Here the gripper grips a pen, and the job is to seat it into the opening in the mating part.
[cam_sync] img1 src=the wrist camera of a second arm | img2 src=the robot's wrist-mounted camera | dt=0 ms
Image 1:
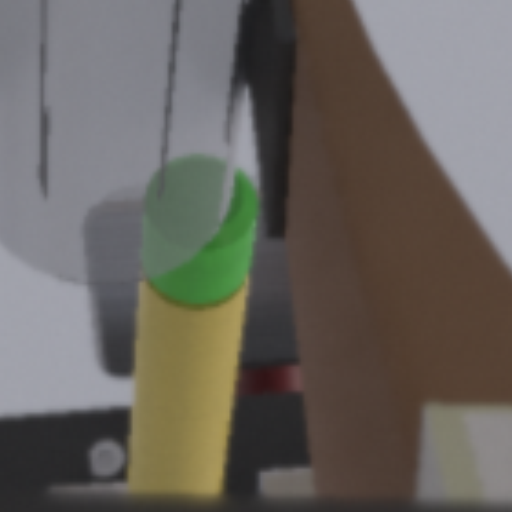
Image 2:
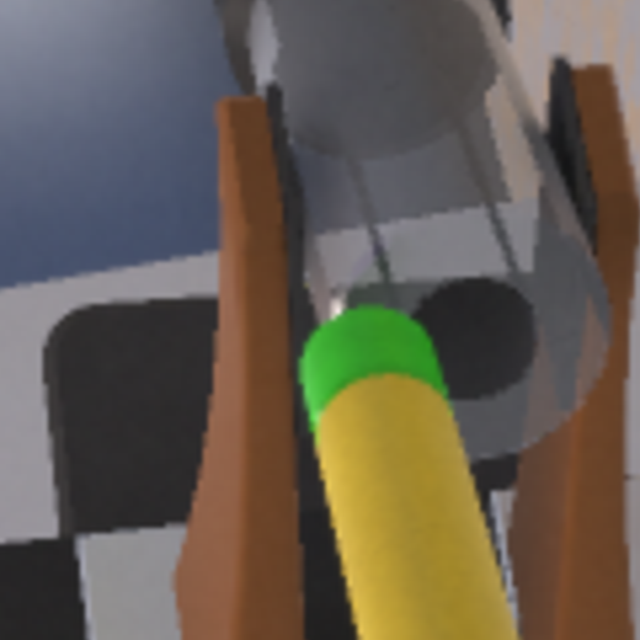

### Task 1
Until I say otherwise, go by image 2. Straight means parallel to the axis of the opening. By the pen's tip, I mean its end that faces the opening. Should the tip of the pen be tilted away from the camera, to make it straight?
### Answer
No
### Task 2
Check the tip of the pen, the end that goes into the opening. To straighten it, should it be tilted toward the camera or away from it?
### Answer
Toward the camera
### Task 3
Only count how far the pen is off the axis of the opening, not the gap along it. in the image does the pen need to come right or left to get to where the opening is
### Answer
right
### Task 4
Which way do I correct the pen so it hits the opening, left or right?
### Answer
right
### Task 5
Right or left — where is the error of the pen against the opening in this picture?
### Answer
Left
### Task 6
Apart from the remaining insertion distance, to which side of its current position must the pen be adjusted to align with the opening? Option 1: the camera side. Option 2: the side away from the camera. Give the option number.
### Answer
2
